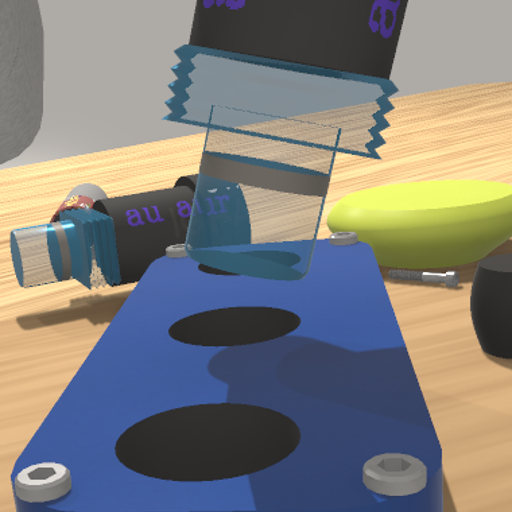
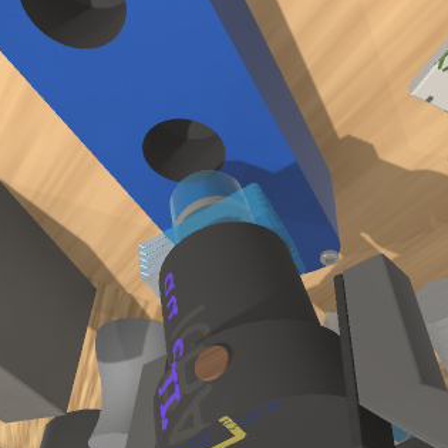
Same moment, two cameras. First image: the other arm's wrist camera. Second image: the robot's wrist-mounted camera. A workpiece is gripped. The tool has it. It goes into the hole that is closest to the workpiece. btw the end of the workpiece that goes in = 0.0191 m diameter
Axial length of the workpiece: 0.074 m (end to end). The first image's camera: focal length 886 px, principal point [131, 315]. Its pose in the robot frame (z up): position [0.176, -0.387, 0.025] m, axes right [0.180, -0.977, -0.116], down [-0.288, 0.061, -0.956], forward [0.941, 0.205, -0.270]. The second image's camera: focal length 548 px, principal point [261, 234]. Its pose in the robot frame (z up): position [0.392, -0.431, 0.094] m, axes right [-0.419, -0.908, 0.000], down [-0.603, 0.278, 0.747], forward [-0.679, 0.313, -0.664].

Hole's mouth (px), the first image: [233, 325]
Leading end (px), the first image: [244, 264]
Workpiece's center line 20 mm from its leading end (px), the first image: [272, 132]
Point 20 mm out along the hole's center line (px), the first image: [223, 205]
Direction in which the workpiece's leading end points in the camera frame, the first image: [-0.17, 0.95, 0.25]
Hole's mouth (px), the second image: [184, 152]
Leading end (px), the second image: [207, 201]
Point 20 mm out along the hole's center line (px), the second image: [176, 207]
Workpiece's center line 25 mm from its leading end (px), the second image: [223, 263]
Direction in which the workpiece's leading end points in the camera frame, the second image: [-0.22, -0.59, 0.77]
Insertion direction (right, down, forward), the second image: [0.00, -0.75, 0.66]
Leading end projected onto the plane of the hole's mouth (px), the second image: [210, 169]
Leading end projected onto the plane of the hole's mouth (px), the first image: [251, 339]
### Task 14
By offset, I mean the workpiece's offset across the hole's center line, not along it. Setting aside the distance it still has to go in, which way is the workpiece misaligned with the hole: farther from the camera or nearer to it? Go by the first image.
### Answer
Nearer
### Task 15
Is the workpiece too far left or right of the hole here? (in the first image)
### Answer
right
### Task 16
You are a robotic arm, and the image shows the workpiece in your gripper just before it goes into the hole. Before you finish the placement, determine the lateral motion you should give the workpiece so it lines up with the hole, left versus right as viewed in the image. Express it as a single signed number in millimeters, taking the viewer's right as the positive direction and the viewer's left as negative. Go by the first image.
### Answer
-3 mm
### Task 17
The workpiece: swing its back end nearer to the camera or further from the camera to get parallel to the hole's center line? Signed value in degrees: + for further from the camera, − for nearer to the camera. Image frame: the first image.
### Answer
-3
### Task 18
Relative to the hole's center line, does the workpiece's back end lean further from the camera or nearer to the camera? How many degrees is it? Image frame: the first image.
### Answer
Further, 3°
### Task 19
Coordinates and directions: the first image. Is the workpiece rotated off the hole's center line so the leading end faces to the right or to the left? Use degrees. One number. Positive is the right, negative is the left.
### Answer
-16
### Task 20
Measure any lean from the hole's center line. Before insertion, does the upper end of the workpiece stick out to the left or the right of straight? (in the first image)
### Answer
right
